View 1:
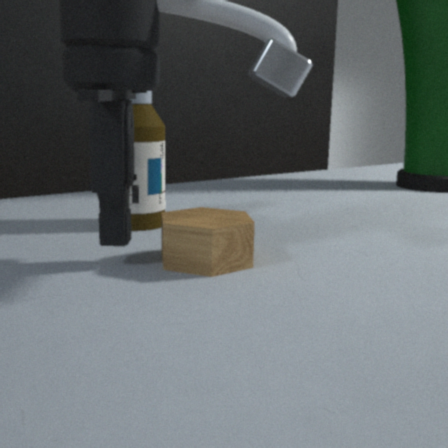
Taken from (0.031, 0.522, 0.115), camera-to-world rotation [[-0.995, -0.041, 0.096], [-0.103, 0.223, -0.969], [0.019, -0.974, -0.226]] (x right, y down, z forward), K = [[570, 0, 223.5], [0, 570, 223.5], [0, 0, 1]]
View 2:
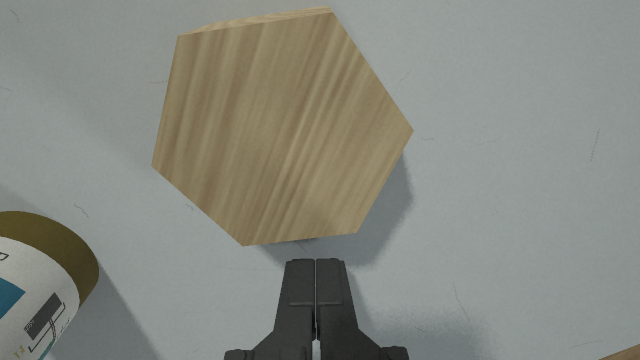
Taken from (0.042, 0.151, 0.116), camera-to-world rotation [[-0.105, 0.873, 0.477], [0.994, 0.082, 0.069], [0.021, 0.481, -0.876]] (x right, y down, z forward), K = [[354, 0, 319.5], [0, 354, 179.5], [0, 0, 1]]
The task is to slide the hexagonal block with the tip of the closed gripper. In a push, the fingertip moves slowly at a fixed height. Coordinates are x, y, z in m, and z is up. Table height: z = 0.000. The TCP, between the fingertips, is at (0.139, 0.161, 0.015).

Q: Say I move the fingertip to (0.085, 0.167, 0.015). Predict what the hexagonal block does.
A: It slides, and turns counterclockwise by about 25° (seen from above).

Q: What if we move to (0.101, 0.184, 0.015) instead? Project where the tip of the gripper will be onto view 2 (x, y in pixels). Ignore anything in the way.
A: (393, 194)
